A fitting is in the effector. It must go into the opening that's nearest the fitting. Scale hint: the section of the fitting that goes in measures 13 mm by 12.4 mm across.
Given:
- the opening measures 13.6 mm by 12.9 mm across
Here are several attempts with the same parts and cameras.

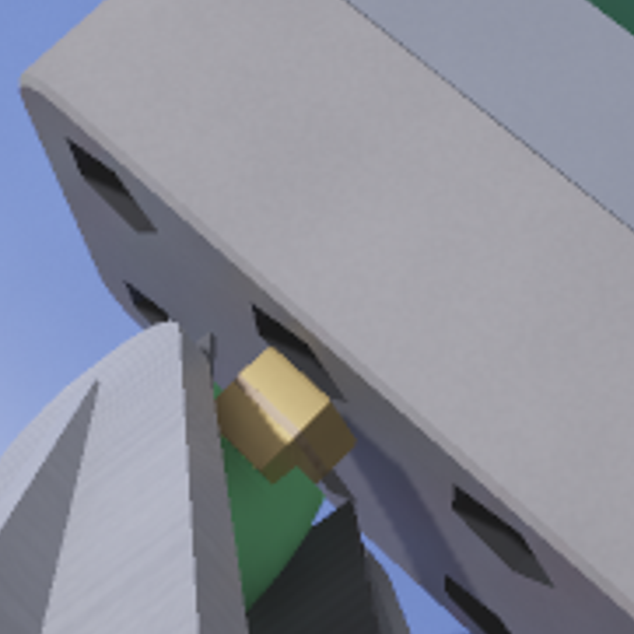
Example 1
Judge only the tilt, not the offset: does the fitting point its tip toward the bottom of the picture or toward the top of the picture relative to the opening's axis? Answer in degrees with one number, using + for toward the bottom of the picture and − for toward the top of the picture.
-0.3

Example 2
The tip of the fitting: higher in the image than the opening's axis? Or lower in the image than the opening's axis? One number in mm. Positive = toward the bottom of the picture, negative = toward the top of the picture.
3.3

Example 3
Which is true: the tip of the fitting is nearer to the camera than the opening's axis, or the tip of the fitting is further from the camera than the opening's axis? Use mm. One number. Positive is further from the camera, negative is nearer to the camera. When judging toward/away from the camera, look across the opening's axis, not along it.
-3.5

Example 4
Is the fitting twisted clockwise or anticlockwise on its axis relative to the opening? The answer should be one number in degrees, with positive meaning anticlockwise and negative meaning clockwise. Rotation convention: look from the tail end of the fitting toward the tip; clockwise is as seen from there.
-15.9

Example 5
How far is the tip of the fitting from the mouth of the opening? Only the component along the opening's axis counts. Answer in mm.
2.3 mm

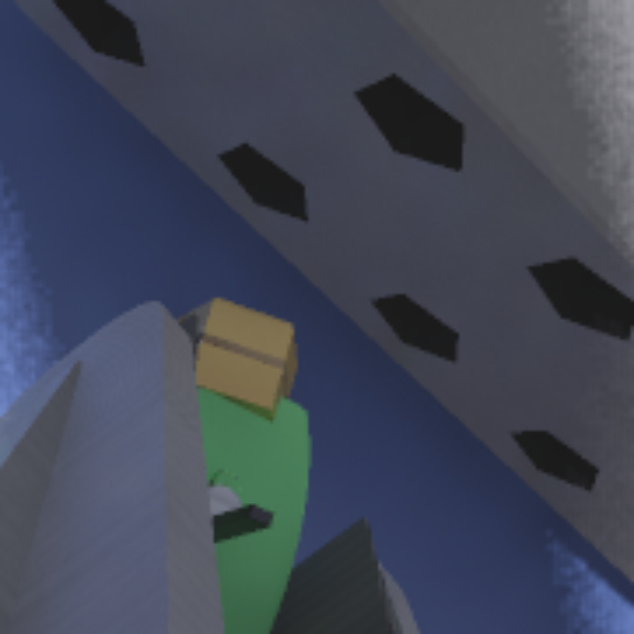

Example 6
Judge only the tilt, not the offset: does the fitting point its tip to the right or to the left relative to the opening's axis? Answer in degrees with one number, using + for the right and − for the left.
-18.3

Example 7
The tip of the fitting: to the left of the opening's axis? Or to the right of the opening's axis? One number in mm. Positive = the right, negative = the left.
-1.4

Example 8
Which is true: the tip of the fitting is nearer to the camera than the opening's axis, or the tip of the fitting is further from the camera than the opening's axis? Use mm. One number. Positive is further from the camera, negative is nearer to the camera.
4.5

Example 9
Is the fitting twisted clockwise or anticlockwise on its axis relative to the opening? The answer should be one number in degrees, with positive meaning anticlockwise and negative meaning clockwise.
-0.4

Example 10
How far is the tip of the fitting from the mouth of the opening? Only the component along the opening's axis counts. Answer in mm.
26.8 mm

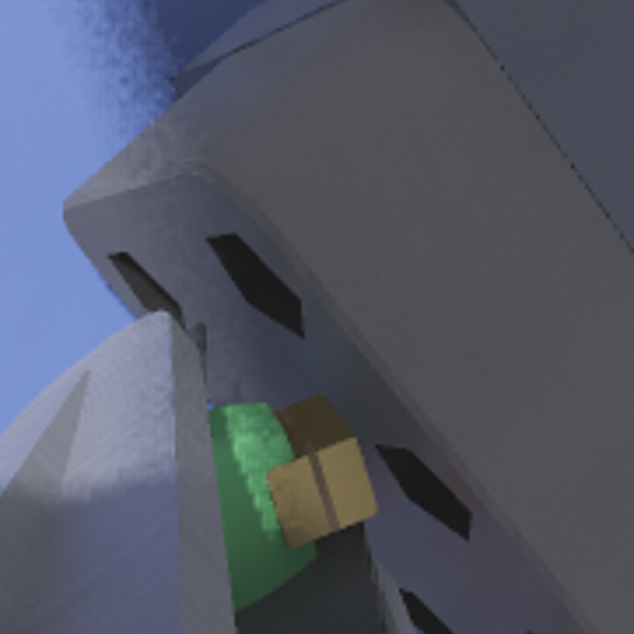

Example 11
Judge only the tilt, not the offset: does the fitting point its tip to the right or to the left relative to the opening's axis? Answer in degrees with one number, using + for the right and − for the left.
22.7

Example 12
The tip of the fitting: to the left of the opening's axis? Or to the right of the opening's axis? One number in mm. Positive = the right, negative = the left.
-7.4

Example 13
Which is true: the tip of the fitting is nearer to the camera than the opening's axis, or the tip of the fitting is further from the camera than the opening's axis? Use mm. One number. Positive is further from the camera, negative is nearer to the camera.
-2.5

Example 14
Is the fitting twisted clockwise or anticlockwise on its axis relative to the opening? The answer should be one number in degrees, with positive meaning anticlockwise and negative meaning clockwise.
-25.2

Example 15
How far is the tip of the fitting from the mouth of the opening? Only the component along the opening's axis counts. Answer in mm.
3.8 mm

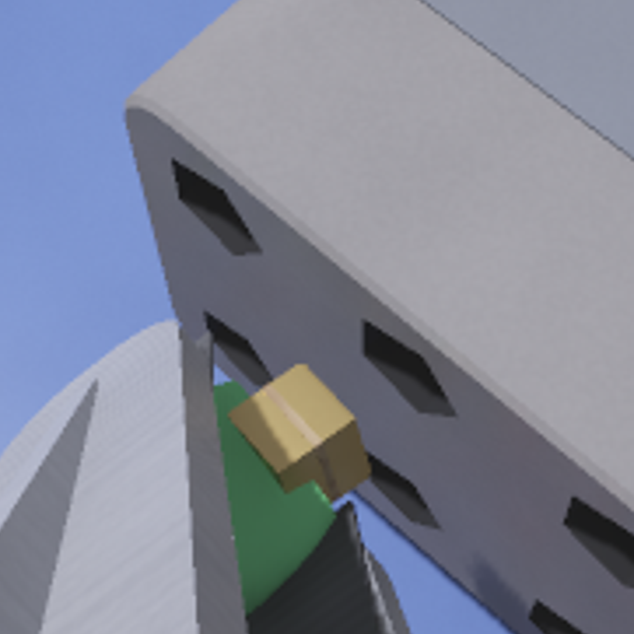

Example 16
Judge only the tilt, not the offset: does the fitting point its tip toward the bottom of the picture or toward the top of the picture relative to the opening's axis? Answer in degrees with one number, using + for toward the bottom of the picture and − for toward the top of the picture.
8.7

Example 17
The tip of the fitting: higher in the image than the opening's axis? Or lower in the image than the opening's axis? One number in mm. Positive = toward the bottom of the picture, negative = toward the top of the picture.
-1.9

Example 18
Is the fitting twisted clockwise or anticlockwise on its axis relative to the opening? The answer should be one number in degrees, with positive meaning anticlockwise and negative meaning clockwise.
-12.4

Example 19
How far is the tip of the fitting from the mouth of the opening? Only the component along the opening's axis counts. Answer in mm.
8.6 mm
